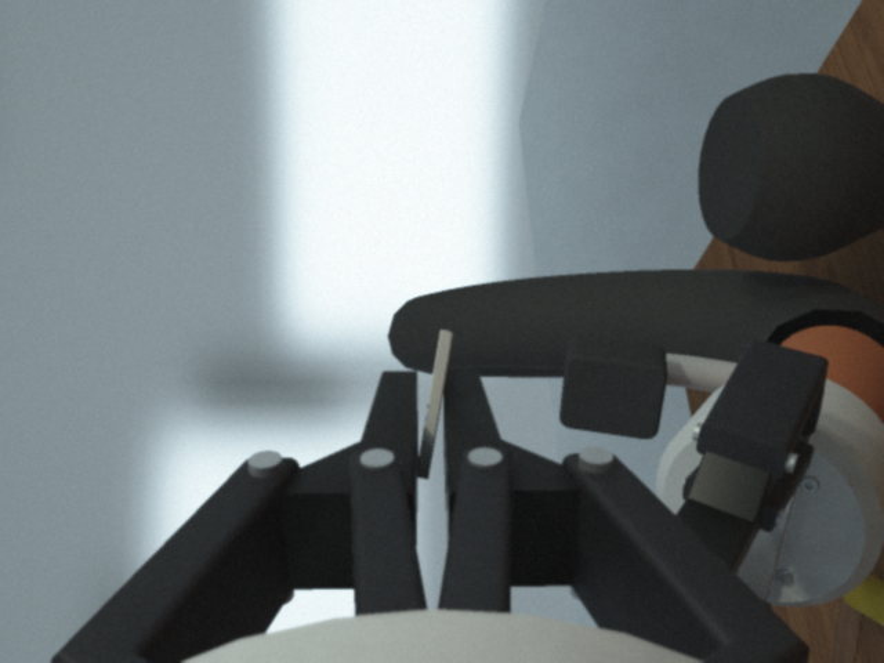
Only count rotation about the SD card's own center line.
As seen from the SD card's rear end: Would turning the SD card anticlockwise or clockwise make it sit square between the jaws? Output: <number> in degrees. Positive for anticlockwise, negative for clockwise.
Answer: 10

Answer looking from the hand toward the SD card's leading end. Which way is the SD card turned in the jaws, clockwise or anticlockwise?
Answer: clockwise

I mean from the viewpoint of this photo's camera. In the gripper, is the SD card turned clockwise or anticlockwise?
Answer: clockwise
